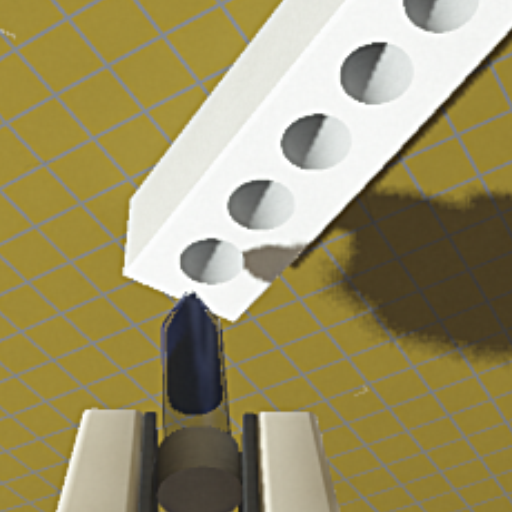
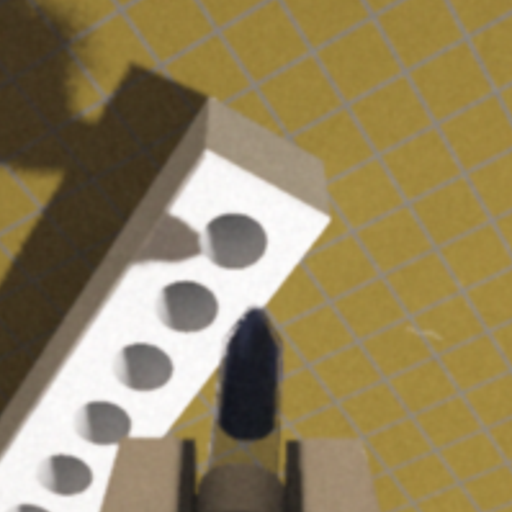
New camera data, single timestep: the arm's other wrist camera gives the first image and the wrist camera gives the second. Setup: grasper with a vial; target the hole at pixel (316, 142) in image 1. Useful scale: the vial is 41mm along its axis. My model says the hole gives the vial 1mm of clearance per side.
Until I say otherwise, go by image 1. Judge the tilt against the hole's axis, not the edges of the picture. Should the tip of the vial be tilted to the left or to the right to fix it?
The tip should be tilted to the right.
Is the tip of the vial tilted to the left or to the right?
The tip is tilted to the left.
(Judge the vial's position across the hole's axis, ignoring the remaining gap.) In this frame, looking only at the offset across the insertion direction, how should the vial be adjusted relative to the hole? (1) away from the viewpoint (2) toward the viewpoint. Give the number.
2
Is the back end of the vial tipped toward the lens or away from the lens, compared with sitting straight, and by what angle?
Toward the lens, 8°
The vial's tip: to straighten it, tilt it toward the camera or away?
Toward, by 8°.
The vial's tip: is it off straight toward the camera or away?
Away, by 8°.
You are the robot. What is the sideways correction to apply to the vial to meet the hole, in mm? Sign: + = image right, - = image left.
+21.0 mm
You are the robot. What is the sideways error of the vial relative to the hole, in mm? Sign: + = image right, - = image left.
-21.0 mm
